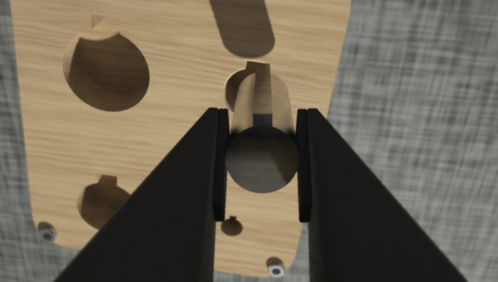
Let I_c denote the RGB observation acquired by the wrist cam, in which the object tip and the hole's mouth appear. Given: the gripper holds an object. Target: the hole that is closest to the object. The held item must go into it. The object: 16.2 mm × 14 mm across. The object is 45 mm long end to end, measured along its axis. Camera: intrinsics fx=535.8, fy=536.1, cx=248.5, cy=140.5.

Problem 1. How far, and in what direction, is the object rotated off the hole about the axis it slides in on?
8 degrees counterclockwise
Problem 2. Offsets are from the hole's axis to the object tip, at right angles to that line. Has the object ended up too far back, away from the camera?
No
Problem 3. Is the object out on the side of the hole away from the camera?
No
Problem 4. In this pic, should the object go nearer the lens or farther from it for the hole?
Farther
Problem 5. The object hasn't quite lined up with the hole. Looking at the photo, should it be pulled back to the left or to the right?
It should be pulled back to the left.
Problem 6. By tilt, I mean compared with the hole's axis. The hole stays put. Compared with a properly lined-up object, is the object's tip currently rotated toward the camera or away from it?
The tip is rotated 10° away from the camera.
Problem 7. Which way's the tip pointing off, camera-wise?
Away from the camera.
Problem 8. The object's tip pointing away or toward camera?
away
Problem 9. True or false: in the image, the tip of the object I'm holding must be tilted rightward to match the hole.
True
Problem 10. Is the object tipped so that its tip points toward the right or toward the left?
Its tip points toward the left.
